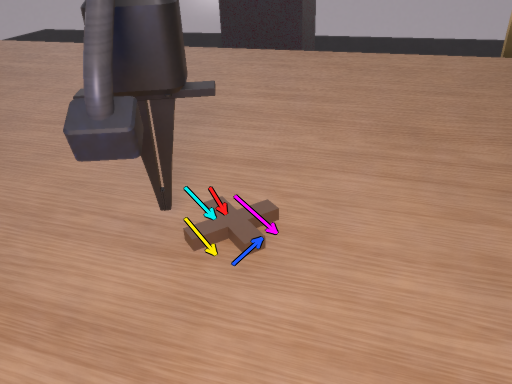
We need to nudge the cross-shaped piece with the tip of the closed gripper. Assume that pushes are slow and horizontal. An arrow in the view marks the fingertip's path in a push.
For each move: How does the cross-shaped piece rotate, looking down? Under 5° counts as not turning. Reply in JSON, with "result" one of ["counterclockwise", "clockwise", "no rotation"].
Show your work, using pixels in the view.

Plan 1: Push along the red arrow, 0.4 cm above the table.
Center of mass: (232, 223)
Path: (210, 188) to (225, 213)
The line of the push goes through the center of mass.
That leaves almost no lever to turn it.
Answer: {"result": "no rotation"}
